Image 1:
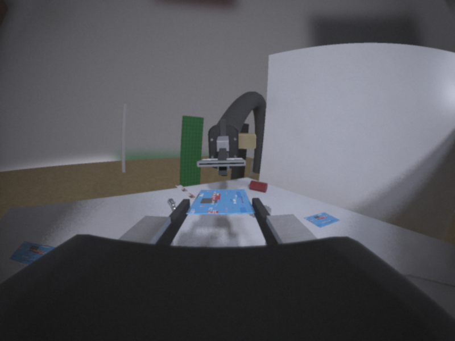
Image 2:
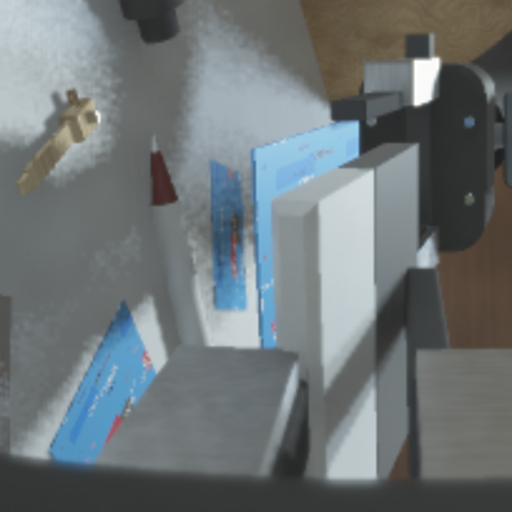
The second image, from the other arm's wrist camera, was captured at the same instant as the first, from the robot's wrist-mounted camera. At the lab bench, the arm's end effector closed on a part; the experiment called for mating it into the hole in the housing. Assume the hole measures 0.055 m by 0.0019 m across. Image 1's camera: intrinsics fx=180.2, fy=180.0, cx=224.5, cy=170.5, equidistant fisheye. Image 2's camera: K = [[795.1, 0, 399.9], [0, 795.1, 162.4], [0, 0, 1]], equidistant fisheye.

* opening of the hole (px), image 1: (221, 163)
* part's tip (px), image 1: (222, 189)
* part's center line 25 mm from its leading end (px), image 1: (222, 194)
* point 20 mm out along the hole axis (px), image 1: (220, 164)
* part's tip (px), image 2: (257, 271)
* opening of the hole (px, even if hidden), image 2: (402, 284)
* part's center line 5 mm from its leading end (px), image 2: (265, 265)
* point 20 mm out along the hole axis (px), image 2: (419, 260)
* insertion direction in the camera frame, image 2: [-0.21, 0.13, -0.97]
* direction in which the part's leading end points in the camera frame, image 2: [-0.21, 0.14, -0.97]
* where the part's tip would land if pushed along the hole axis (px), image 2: (256, 271)
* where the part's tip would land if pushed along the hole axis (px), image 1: (222, 189)

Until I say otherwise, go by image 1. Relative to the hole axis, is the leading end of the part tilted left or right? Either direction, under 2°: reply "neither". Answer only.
neither

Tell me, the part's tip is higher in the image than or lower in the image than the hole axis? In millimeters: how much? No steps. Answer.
32.5 mm lower

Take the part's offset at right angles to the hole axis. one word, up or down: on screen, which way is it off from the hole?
down

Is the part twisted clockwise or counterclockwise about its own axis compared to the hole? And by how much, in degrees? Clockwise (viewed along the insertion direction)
0°

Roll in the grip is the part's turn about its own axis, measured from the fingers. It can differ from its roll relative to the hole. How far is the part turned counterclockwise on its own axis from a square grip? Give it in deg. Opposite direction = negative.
0

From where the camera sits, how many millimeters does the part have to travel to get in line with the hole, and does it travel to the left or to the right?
1.5 mm, to the left

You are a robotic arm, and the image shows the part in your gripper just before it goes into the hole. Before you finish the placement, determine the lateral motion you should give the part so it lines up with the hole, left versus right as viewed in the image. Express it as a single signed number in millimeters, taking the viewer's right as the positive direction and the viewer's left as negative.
-1.5 mm

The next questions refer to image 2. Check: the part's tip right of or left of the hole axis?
left

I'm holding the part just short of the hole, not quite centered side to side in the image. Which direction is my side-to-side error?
Leftward.
